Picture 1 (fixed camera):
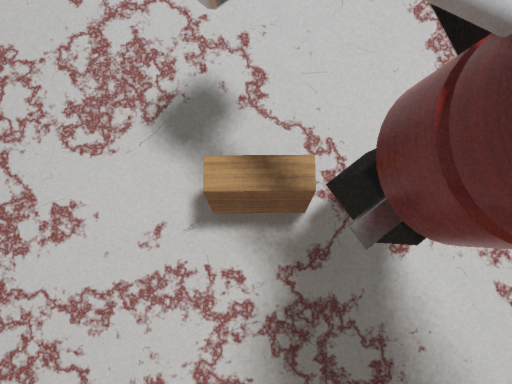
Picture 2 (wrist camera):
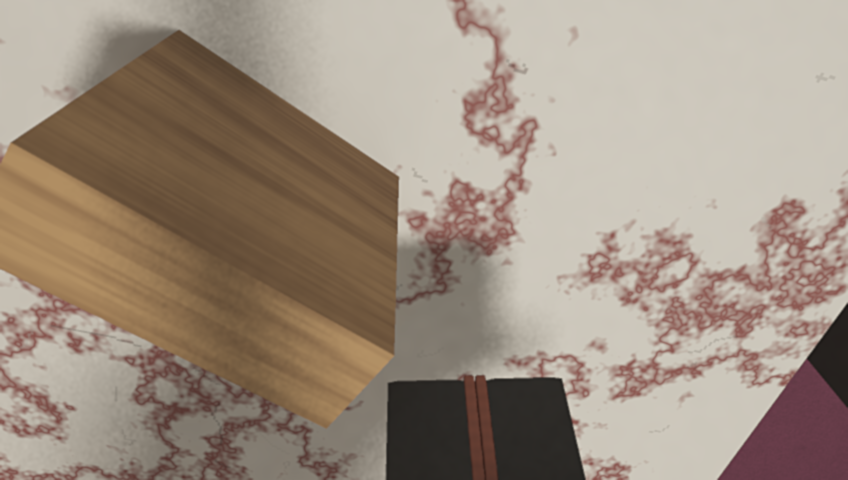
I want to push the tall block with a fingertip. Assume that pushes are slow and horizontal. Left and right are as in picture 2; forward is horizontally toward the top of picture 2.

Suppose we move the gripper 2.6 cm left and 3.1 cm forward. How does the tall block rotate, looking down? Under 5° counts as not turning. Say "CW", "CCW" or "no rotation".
CCW

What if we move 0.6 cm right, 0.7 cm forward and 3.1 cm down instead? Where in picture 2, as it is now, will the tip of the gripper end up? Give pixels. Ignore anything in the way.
(488, 286)

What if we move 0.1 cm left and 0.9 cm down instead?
(464, 377)

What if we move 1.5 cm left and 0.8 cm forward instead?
(392, 378)

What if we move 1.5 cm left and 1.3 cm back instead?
(394, 456)
